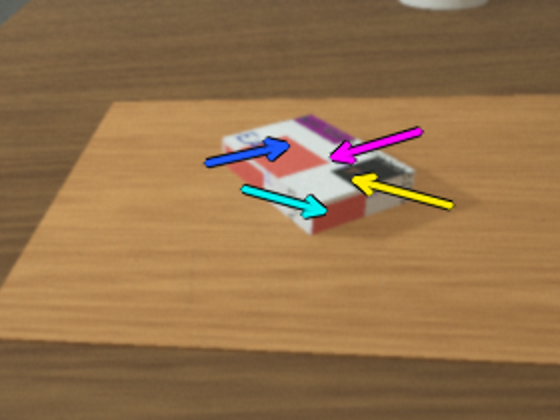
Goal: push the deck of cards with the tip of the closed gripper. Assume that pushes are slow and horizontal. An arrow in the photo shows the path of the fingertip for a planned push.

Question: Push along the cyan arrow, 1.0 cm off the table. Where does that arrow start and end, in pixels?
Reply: From (244, 189) to (322, 210)

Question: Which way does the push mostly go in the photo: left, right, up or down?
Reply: right

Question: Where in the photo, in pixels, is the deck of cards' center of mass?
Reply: (311, 167)

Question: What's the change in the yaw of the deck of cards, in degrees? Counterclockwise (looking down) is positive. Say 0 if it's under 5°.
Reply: 17
